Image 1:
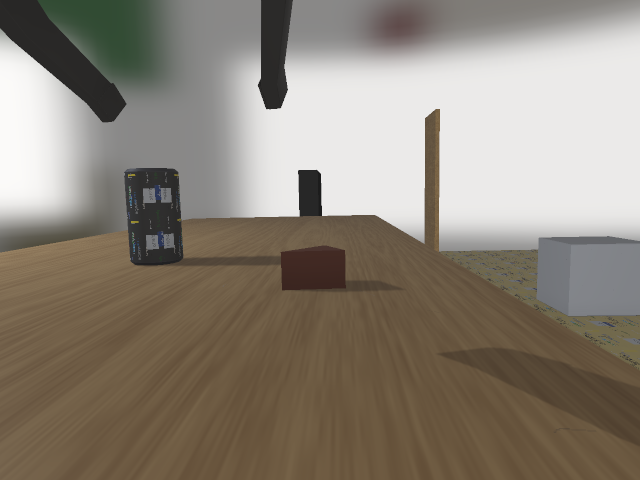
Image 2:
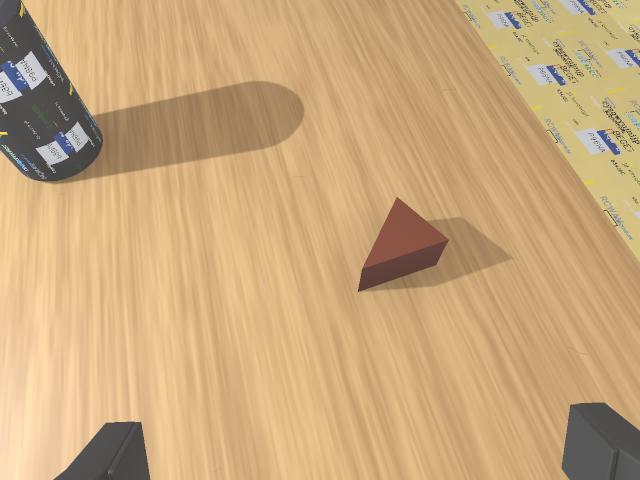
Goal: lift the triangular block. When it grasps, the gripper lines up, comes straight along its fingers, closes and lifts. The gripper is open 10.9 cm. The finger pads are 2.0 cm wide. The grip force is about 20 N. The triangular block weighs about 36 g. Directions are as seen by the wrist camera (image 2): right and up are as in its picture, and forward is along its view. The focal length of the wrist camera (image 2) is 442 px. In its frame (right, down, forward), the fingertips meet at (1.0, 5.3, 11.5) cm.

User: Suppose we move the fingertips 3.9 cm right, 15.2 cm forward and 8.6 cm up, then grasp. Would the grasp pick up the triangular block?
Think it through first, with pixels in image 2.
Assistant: Open fingertips: (310, 188) and (490, 182)
Their height above the table: 5.4 cm
Way in: clear.
Between the pads: nothing. They close 1.8 cm to the side of it.
Answer: No.

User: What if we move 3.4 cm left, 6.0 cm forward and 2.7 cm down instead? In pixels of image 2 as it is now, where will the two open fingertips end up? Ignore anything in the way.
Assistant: (119, 448) and (394, 436)

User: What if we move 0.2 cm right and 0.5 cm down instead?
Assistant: (156, 473) and (574, 455)

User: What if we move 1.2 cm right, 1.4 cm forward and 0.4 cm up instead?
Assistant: (208, 417) and (580, 402)

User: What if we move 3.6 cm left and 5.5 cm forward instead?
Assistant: (108, 384) and (392, 373)
